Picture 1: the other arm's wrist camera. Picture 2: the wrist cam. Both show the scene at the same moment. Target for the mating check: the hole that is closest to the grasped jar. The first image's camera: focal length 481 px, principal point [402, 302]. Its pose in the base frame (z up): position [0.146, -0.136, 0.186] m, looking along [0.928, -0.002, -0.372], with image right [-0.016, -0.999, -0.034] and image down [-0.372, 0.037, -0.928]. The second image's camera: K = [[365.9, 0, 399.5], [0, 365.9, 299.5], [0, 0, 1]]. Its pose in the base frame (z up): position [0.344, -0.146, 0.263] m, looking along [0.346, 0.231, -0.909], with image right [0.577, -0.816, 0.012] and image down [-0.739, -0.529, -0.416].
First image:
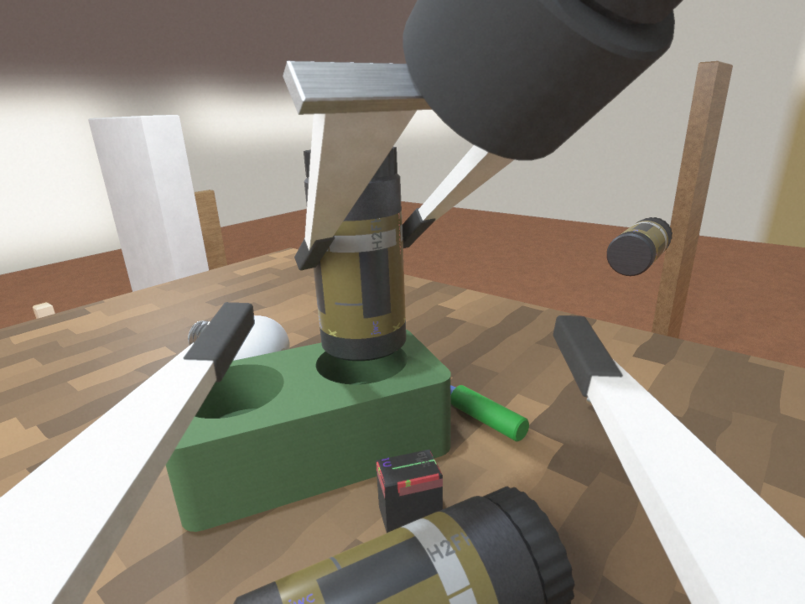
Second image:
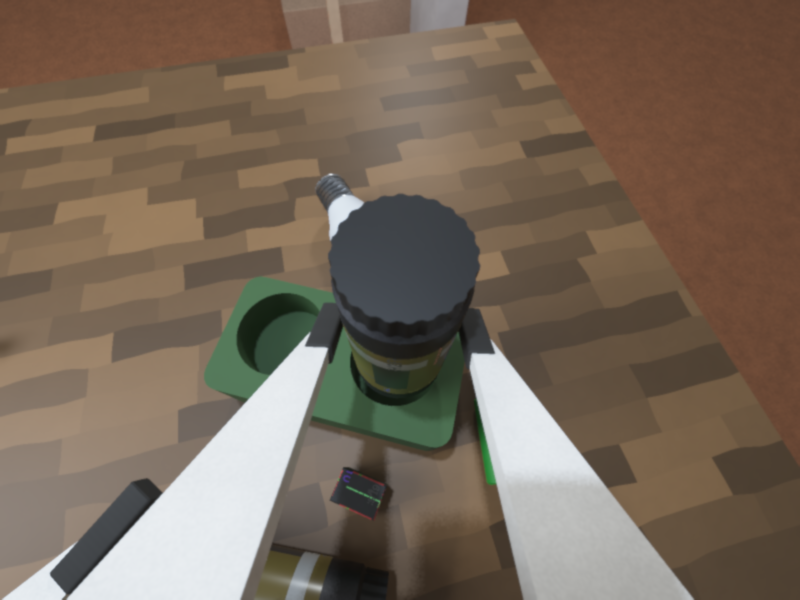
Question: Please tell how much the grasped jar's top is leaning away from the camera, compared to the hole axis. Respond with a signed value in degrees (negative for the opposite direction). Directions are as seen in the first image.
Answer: +1
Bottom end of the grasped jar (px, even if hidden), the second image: [399, 355]

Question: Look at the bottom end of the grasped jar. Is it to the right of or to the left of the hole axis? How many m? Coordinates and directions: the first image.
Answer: 0.0022 m right

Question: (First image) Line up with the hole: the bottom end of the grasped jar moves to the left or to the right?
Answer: Left
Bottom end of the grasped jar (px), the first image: [364, 342]
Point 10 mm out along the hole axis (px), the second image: [394, 355]

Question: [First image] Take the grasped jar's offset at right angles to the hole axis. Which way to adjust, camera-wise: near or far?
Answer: Near.

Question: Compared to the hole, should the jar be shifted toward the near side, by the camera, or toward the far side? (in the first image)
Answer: Toward the near side, 1.1 mm.
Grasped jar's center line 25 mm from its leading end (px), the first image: [361, 301]
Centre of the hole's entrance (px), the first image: [361, 360]
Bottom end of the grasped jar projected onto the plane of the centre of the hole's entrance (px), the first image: [365, 359]
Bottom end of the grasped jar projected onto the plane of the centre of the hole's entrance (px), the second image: [398, 360]

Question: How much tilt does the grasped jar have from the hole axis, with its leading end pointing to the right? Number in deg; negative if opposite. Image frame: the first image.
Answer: 0
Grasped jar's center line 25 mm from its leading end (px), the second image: [399, 340]
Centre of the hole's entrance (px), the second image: [394, 360]
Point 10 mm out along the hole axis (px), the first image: [360, 344]
